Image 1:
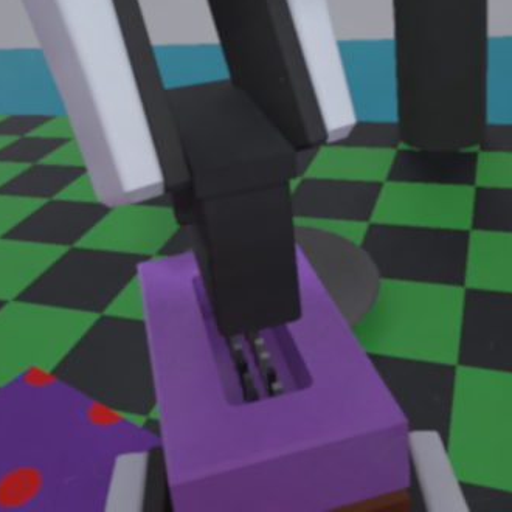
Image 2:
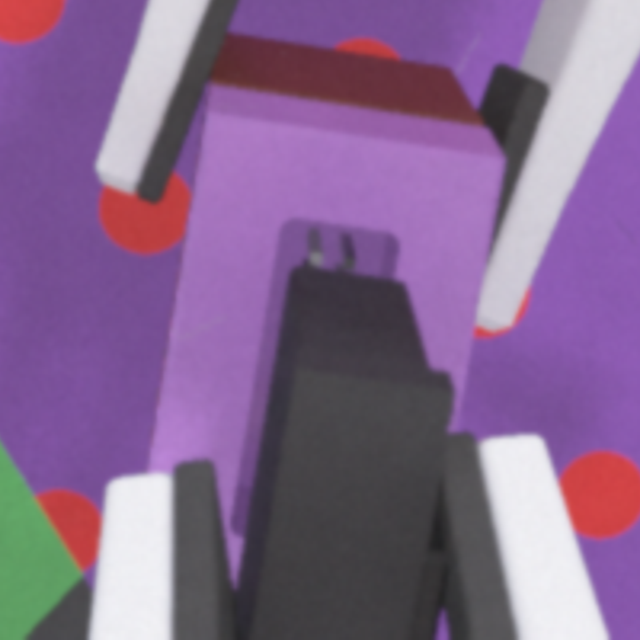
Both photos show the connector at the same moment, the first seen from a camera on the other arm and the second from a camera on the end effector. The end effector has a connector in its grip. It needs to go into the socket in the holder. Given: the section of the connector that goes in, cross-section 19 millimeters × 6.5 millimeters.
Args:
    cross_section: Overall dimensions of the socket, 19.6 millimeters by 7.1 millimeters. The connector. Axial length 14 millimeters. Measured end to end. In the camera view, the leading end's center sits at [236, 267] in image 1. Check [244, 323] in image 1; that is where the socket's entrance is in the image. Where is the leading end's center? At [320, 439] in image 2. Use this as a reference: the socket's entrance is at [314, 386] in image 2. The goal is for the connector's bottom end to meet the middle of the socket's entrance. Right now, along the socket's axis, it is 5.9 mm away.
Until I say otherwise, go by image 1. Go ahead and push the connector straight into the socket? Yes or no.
Yes. It's lined up and straight, so guide it straight in.
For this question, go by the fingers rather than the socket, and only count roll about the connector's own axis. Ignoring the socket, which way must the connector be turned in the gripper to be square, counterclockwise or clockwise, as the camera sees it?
It must be turned counterclockwise in the gripper.
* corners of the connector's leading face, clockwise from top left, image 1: [184, 226], [247, 213], [304, 321], [220, 341]
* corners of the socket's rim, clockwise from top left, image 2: [281, 215], [402, 234], [346, 553], [227, 536]
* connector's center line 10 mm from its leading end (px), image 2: [331, 548]
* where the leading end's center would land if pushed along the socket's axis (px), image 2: [315, 387]
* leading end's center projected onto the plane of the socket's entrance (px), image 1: [243, 323]
